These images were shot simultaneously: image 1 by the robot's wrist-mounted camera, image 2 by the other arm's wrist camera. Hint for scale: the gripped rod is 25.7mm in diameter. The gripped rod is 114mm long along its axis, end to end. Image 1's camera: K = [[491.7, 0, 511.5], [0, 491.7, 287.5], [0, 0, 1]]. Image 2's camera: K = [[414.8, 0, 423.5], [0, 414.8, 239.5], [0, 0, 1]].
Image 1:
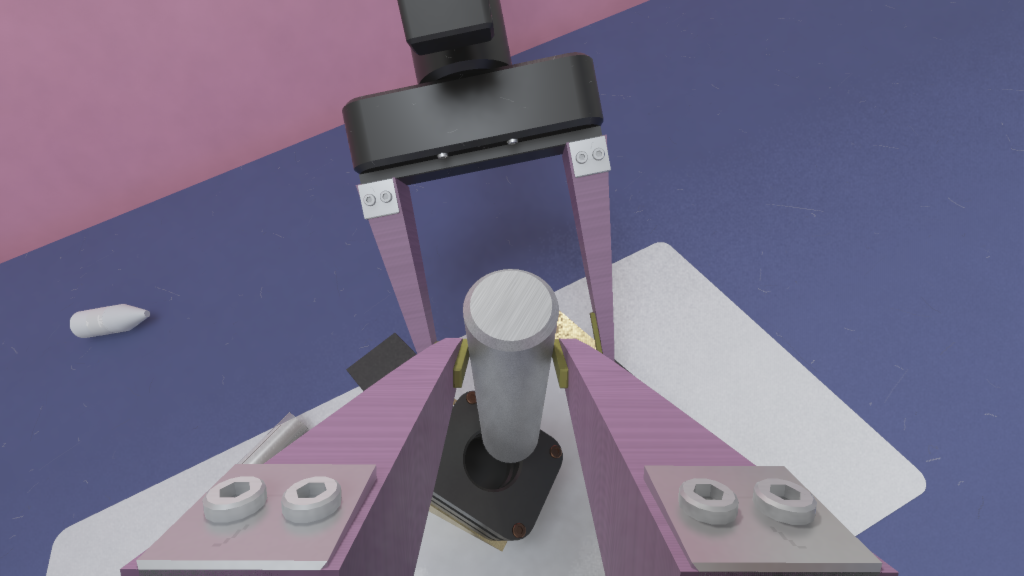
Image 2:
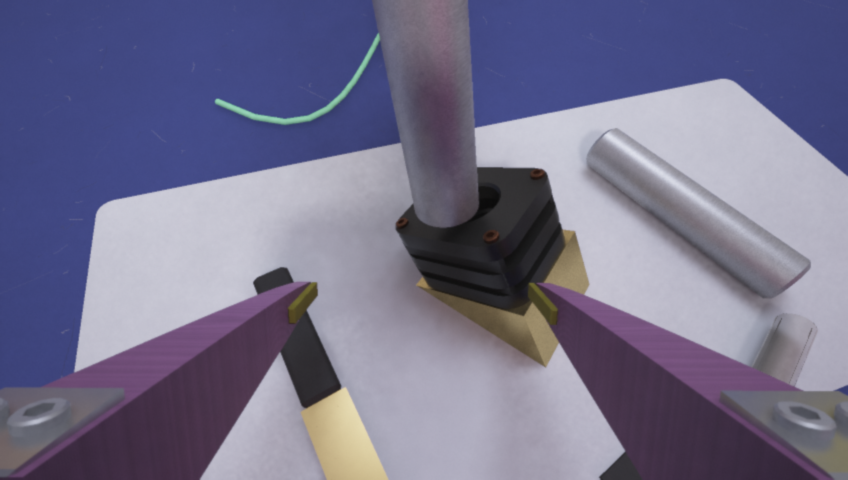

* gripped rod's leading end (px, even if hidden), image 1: (510, 435)
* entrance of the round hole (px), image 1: (493, 458)
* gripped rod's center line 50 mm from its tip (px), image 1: (510, 394)
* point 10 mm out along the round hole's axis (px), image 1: (499, 455)
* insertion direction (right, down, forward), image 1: [-0.28, 0.44, 0.85]
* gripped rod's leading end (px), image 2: (446, 208)
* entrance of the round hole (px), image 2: (468, 202)
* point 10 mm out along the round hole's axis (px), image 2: (460, 183)
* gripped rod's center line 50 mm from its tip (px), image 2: (431, 91)
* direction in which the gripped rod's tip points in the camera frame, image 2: [0.14, 0.69, 0.71]
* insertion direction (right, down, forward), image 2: [0.39, 0.73, 0.56]
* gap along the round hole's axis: 6 mm
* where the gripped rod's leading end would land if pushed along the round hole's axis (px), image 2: (452, 219)
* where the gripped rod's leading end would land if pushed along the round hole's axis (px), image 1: (506, 437)
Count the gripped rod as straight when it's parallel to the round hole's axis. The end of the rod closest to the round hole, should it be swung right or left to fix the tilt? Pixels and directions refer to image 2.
It should be swung right.
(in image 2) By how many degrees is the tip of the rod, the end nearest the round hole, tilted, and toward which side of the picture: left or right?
13.4° to the left
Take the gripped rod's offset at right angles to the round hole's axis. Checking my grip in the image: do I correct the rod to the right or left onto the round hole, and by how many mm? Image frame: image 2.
Right, 9 mm
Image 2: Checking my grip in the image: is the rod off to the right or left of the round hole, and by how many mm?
Left, 9 mm
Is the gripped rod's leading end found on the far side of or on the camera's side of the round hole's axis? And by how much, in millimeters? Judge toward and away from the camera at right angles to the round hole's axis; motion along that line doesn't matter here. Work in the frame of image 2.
camera's side, 7 mm
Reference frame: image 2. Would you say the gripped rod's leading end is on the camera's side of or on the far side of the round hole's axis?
camera's side
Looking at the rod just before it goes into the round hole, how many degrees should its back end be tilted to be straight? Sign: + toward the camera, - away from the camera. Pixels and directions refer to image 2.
-11.1°
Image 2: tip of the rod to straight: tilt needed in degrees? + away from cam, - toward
-11.1°
